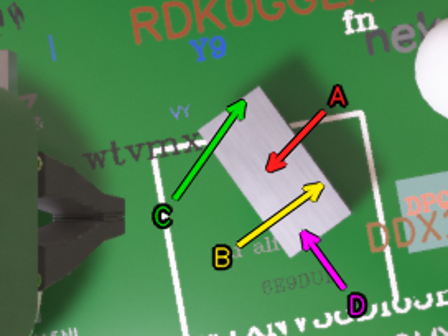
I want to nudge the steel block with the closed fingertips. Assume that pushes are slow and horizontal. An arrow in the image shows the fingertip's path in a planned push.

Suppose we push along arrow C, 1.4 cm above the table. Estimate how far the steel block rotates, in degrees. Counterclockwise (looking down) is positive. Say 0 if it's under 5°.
-33
